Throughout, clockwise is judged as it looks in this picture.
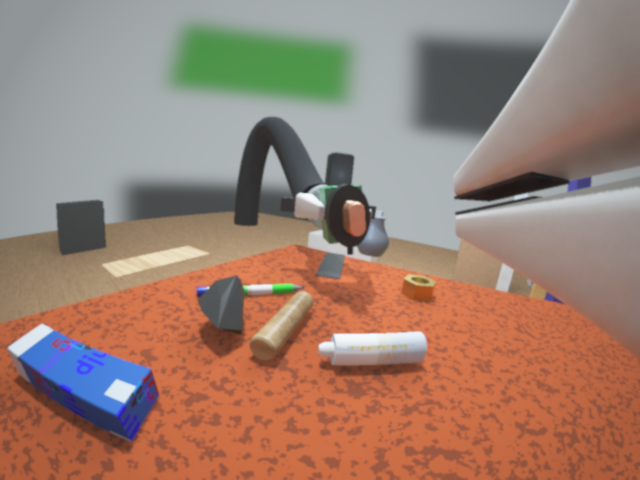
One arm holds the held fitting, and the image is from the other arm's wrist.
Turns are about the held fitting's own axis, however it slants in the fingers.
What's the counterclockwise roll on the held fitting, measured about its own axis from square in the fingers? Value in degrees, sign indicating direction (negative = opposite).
10.6
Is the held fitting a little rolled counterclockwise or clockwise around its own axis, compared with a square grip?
counterclockwise
